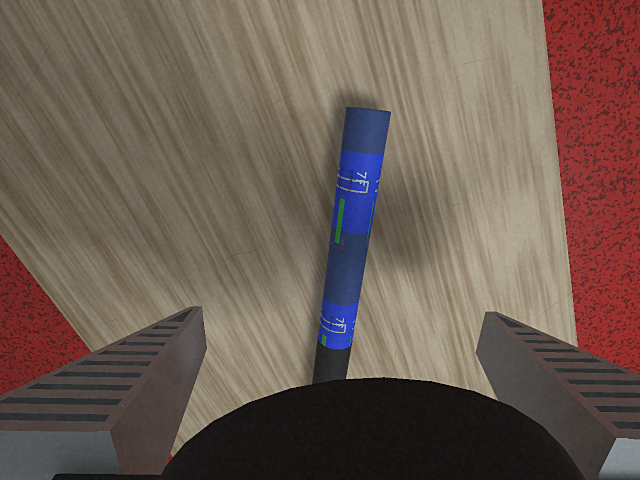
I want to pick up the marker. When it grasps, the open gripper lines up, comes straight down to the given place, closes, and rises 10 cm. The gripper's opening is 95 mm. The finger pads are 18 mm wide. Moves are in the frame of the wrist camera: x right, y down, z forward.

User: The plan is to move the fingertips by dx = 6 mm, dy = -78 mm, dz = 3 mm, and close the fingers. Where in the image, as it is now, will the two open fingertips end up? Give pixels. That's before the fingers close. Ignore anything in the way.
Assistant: (223, 103) and (491, 109)

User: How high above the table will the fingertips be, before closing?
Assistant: 8 mm

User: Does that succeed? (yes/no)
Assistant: yes

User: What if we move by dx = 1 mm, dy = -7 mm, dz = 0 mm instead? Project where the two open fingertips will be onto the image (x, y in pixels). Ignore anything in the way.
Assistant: (208, 307) and (484, 312)

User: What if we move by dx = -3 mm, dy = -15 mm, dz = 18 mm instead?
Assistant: (211, 278) and (452, 283)

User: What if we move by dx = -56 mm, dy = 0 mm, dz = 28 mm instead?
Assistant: (94, 311) and (319, 315)

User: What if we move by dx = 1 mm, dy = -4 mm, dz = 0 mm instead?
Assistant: (208, 317) and (484, 322)

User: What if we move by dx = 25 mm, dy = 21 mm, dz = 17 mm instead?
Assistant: (281, 369) and (523, 373)

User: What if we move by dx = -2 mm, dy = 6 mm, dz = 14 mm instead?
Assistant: (212, 335) and (459, 339)
